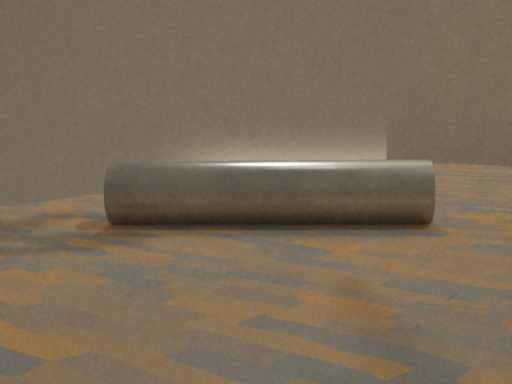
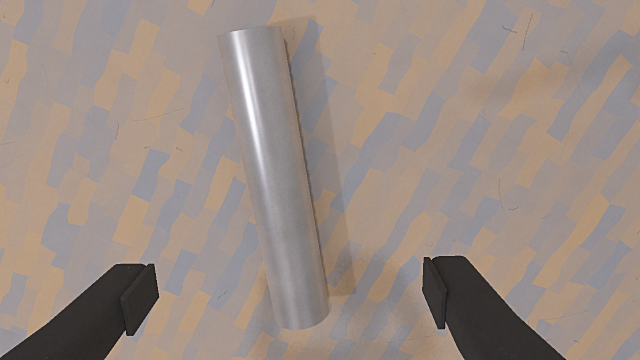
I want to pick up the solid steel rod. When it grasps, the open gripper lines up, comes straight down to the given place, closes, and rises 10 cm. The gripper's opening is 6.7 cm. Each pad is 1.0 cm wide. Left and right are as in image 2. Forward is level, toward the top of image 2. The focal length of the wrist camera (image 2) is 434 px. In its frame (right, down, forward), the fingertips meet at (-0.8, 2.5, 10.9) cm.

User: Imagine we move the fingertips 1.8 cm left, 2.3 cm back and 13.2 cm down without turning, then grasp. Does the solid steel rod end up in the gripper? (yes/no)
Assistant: no

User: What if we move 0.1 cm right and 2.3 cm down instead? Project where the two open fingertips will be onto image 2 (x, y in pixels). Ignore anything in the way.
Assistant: (187, 241) and (407, 236)

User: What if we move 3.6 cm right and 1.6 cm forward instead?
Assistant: (298, 222) and (576, 215)
